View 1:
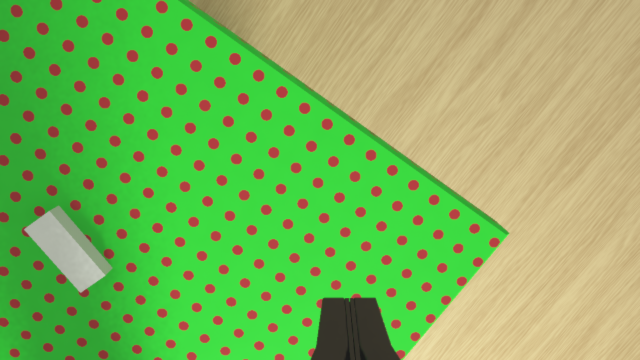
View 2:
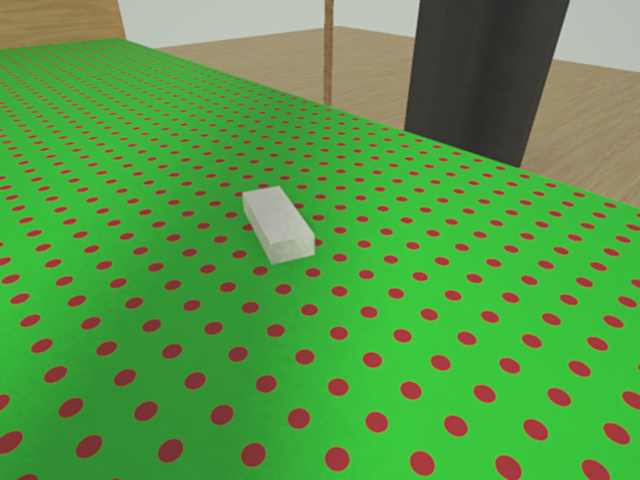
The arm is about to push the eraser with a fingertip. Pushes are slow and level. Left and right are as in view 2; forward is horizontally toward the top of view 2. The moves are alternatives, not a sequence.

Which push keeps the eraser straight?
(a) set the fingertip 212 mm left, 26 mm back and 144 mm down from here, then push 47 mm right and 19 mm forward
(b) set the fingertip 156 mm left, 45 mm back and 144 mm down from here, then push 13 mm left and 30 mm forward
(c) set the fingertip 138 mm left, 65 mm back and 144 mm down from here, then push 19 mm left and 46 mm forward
(c)
